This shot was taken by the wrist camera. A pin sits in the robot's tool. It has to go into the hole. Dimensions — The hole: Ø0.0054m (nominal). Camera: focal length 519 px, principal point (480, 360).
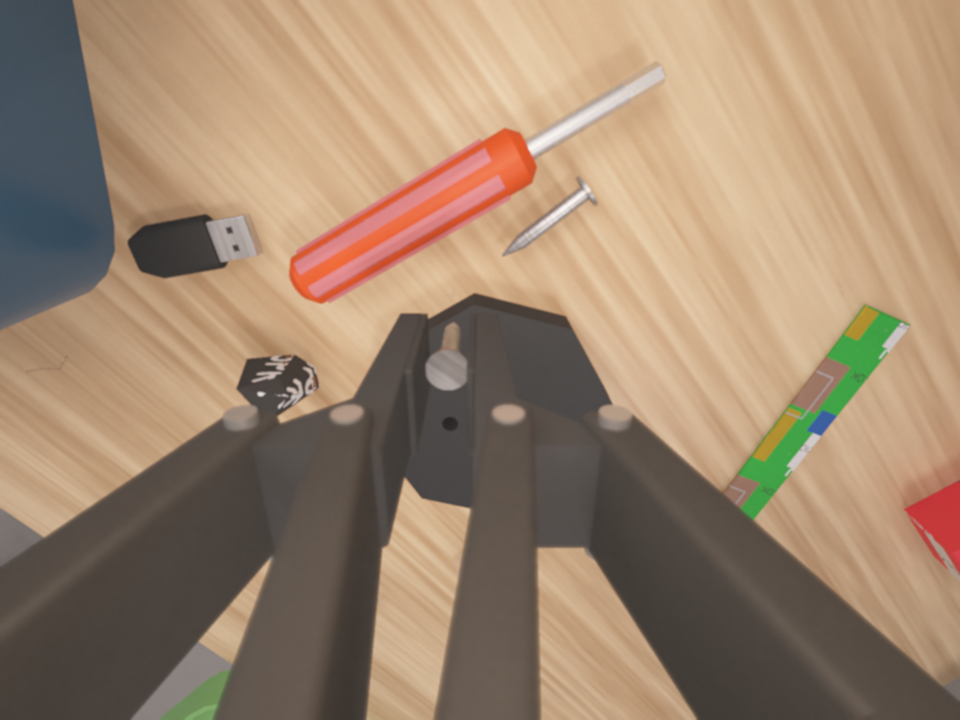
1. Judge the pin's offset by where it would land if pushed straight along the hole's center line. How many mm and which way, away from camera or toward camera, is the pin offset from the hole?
39.5 mm toward the camera.
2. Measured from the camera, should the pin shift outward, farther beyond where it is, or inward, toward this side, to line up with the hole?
Outward
